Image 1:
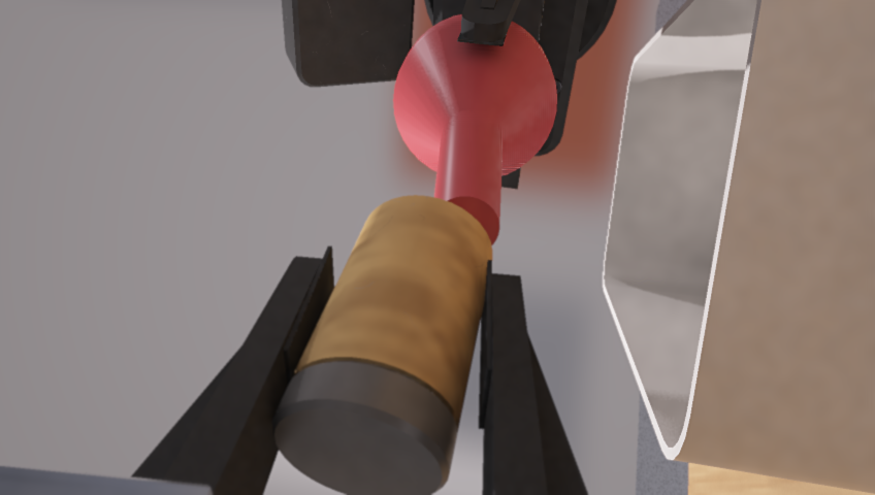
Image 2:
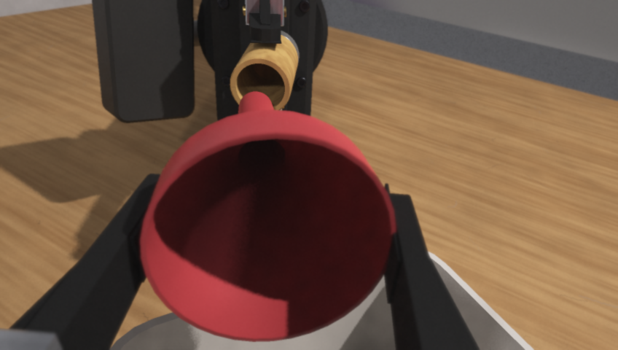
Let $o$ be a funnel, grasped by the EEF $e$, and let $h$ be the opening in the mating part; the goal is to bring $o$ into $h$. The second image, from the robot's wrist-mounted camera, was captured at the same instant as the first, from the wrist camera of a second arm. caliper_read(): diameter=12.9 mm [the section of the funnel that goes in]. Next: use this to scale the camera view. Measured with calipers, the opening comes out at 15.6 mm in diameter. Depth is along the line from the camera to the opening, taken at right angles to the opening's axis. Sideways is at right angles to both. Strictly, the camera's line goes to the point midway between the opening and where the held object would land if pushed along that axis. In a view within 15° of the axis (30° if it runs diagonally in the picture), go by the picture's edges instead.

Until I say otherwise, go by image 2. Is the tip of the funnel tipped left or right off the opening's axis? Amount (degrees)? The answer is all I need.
Left, 9°
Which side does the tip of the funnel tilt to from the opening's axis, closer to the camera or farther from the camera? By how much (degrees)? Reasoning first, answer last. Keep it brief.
Tip at (255,107)
50 mm back along its center line: (265,183)
If it were straight, that would be at (216,206)
The difference has a component of 35.0 px closer to the camera
At about 3.81 px/mm, that's 35.0 / 3.81 = 9.2 mm
Its tail end leans asin(9.2 / 50) = 11° that way, so its tip points farther from the camera
=> Farther, 11°
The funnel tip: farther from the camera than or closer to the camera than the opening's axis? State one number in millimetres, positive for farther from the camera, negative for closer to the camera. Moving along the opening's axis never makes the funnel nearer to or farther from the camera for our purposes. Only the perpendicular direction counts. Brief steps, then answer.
Image 2: tip at (255,107), opening at (260,87)
Image 1: tip at (465,227), opening at (427,247)
Let g be the gap along the axis, d the offset away from image 2's camera, and s the offset to the right in image 2
s ≈ 1.0 mm
In image 2 it looks 6.2 mm out along the axis: 0.4 g + 0.92 d - 0.01 s = 6.2
In image 1 it looks 4.6 mm out along the axis: 0.69 g + 0.4 d - 0.6 s = 4.6
Solving: g = 4.8 mm, d = 4.6 mm
=> 4.6
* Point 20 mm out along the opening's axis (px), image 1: (452,171)
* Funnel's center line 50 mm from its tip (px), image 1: (473,122)
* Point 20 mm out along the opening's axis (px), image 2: (248,115)
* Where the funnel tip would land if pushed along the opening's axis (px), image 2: (258,101)
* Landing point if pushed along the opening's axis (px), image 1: (459,248)
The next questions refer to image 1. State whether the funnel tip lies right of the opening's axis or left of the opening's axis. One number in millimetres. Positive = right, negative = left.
4.5
